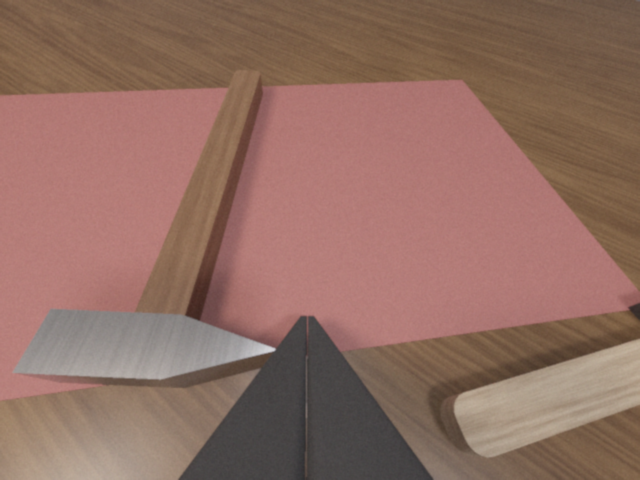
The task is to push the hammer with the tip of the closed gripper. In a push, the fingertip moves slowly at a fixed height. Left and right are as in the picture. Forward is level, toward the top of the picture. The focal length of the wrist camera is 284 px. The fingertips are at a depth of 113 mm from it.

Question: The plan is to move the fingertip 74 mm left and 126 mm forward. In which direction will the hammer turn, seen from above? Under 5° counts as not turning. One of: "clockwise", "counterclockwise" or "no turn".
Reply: counterclockwise

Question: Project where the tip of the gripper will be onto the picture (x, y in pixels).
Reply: (196, 129)

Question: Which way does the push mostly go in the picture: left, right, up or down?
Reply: up

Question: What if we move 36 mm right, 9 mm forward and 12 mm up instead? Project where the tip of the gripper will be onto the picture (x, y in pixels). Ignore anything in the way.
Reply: (402, 295)

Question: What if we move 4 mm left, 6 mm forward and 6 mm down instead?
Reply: (298, 318)

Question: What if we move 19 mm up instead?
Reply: (307, 310)

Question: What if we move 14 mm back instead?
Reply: (306, 365)
